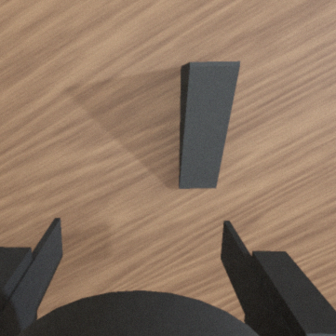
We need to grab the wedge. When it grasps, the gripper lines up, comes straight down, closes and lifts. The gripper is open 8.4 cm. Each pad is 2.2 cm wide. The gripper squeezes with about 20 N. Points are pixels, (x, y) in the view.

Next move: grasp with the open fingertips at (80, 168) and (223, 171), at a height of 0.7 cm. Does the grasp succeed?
No.
